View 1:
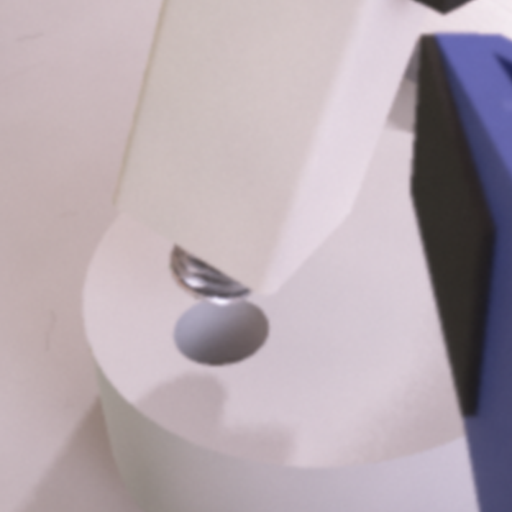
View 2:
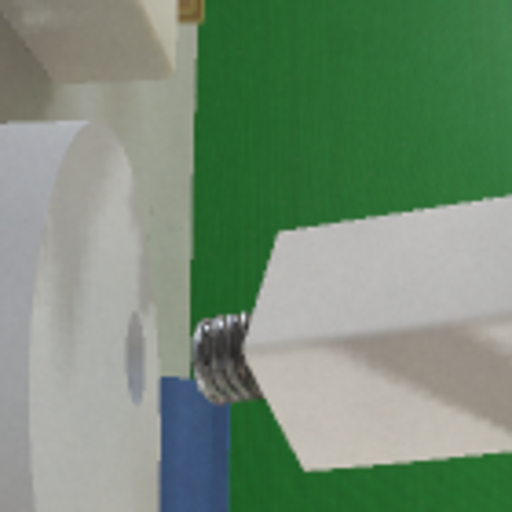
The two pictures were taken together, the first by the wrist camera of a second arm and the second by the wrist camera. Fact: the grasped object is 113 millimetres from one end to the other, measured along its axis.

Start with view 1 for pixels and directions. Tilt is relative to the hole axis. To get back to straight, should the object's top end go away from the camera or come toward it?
Away
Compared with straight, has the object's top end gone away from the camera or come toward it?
Toward
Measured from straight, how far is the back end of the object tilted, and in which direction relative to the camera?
2°, toward the camera
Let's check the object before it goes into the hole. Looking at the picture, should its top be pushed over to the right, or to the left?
Left
